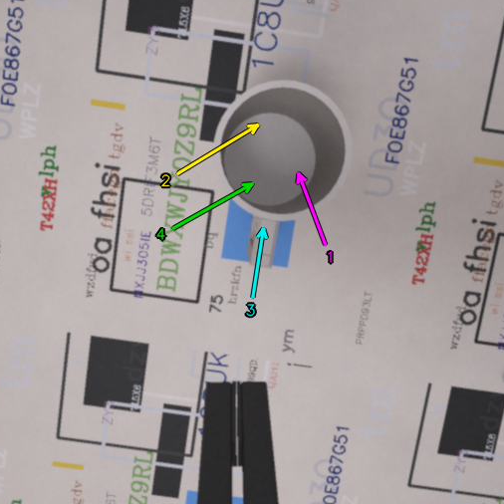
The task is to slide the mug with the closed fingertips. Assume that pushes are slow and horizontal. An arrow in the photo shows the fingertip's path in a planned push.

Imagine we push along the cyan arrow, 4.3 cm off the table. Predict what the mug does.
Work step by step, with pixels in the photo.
The push goes from (252, 296) to (263, 229).
In the photo, it goes mostly up.
The center of mass is at (272, 167).
The push's line passes through the center of mass.
Pushing up, through the center of mass, slides it with almost no turn.
Answer: It slides along with almost no turn.
